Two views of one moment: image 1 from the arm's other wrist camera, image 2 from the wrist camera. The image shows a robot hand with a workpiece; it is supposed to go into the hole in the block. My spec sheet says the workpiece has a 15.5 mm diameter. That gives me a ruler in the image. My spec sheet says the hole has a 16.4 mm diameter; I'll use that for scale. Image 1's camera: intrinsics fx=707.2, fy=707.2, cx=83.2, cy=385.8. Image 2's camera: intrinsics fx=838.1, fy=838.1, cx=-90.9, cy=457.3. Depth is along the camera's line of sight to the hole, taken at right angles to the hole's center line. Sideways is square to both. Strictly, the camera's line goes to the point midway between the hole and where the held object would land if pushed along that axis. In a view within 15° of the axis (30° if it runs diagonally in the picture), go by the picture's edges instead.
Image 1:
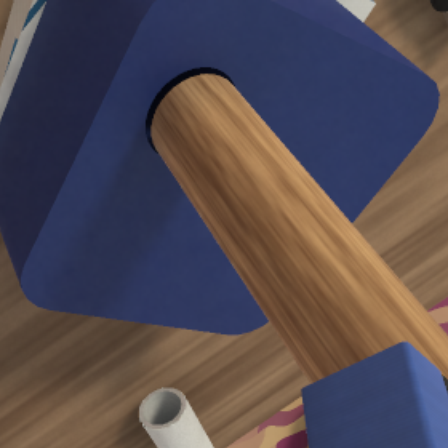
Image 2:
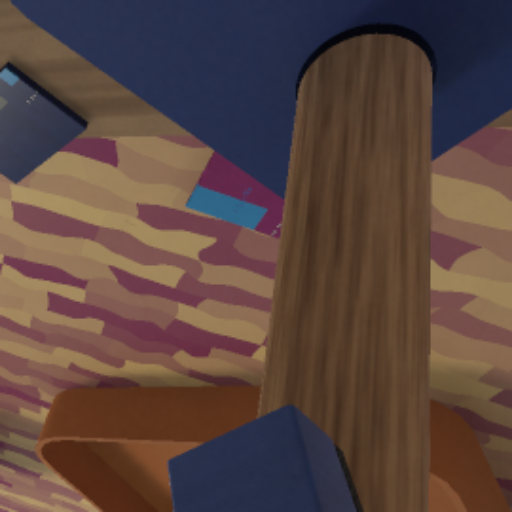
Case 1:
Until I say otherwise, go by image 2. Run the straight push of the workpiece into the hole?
Yes. It's lined up and straight, so guide it straight in.

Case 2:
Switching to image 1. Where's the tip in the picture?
(195, 119)

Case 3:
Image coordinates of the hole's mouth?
(191, 115)

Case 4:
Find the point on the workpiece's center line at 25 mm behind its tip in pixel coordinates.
(262, 210)

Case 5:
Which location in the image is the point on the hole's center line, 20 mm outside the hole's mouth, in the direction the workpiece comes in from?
(243, 184)

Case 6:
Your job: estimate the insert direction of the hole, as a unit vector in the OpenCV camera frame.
[-0.30, -0.75, 0.60]

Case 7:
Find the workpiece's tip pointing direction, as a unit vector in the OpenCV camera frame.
[-0.30, -0.75, 0.60]

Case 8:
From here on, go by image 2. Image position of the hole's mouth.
(363, 82)

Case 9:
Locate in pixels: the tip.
(362, 89)

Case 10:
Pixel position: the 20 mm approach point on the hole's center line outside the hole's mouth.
(356, 185)

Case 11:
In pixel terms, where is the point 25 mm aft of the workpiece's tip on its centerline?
(353, 222)

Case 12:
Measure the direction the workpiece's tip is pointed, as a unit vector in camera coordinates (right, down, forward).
[0.30, -0.83, 0.47]

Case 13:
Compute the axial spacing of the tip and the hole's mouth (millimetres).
1.4

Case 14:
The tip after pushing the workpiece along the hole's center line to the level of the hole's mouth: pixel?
(363, 82)

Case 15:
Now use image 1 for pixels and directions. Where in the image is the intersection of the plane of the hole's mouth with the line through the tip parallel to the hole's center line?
(191, 115)
